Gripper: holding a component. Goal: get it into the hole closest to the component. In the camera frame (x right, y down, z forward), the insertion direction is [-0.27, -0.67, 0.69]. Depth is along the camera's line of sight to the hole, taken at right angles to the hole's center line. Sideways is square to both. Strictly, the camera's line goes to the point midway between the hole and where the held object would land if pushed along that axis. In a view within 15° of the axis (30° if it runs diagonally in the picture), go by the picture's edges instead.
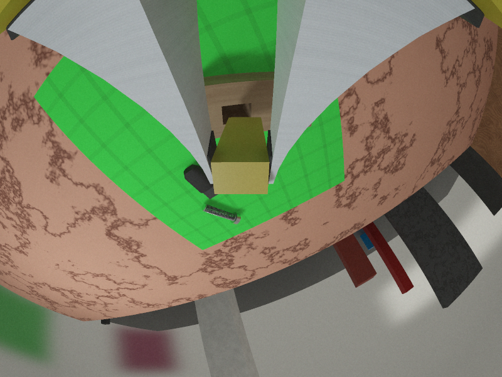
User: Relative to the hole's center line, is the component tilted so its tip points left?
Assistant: No

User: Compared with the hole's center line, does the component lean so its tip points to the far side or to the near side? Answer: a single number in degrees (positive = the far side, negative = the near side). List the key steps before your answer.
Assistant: Tip at (245, 127)
50 mm back along its center line: (242, 157)
If it were straight, that would be at (268, 169)
The difference has a component of 20.2 px to the near side
At about 1.53 px/mm, that's 20.2 / 1.53 = 13.2 mm
Its rear end leans asin(13.2 / 50) = 15° that way, so its tip points to the far side
=> +15

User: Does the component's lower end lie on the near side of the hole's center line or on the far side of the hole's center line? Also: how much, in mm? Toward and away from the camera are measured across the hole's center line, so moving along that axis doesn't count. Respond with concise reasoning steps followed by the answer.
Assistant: Tip at (245, 127), hole at (237, 113)
Gap along the axis ≈ 17.6 mm
Pushed straight in, it lands at (239, 117)
Its miss has a component of 4.7 px to the far side
Scale that way ≈ 1.14 px/mm
Offset = 4.7 / 1.14 = 4.1 mm
=> Far side, 4.1 mm
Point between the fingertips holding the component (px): (242, 172)
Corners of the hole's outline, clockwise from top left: (221, 106), (251, 103), (251, 120), (223, 124)
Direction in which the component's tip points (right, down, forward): [0.00, -0.57, 0.82]
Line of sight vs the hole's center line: 25 degrees
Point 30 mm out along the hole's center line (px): (246, 130)
